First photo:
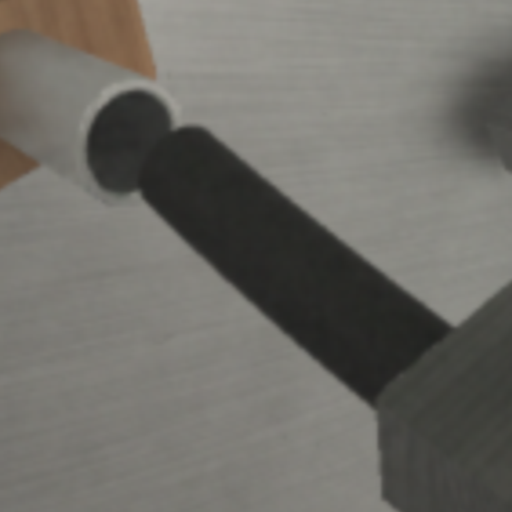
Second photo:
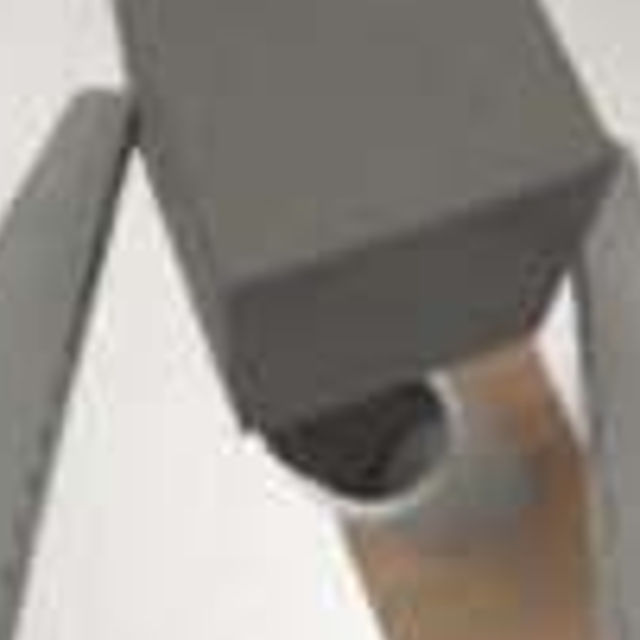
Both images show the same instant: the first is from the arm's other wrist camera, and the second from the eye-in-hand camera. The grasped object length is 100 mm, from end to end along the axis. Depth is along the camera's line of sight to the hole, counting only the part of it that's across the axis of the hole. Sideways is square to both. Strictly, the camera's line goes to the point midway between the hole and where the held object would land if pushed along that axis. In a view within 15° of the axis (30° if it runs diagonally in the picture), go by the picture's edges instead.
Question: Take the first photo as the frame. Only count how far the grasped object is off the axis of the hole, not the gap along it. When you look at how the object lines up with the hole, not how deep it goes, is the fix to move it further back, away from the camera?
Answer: Yes
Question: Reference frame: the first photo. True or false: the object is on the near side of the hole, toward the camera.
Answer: True
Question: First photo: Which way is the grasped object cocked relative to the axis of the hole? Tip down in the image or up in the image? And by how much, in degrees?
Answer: up, 12°
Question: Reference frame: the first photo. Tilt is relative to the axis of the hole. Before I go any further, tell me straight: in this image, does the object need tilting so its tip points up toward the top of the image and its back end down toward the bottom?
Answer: No
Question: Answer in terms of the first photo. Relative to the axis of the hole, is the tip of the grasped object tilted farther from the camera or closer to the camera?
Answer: closer
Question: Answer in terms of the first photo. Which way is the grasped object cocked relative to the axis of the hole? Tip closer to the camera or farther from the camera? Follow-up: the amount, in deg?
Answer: closer, 10°
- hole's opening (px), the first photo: [132, 143]
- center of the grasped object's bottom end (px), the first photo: [178, 168]
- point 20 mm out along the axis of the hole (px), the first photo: [193, 173]
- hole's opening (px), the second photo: [368, 427]
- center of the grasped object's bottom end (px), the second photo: [323, 416]
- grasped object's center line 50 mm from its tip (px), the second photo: [332, 286]
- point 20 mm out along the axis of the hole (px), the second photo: [326, 396]
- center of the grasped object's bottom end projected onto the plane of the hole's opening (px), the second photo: [361, 442]
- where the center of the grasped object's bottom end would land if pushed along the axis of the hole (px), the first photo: [123, 140]
